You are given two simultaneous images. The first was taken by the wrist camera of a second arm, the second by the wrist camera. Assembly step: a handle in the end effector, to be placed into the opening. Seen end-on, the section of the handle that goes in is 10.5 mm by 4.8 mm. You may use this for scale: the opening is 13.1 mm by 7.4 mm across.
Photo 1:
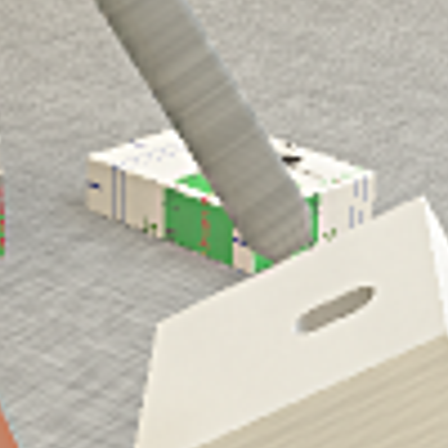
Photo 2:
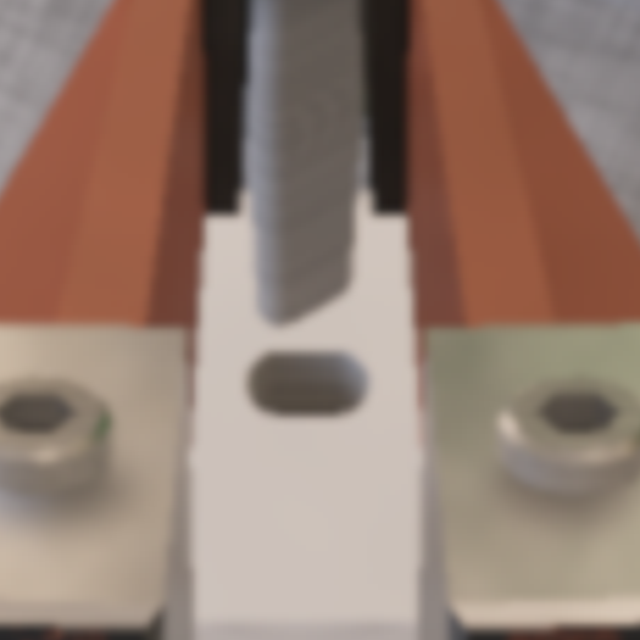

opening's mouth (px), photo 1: (333, 310)
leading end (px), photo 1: (292, 250)
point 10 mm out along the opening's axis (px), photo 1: (299, 253)
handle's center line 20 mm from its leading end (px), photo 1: (219, 127)
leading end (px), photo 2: (304, 303)
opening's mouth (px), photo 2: (307, 383)
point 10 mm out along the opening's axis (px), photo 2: (307, 353)
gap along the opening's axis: 12.5 mm
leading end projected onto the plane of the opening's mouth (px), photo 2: (304, 341)
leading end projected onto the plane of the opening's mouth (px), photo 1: (335, 323)

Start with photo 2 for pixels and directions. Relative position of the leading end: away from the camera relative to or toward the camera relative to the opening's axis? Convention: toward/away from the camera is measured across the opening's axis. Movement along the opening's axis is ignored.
away

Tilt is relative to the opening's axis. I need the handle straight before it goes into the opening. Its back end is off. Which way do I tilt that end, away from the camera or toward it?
Away from the camera.

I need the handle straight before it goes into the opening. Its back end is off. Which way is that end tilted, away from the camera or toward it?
Toward the camera.

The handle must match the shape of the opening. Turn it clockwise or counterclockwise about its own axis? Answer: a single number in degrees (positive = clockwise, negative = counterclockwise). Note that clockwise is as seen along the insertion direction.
31.3

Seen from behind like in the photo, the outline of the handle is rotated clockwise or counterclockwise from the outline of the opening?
counterclockwise

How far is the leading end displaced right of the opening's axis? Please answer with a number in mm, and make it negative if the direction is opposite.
-0.3
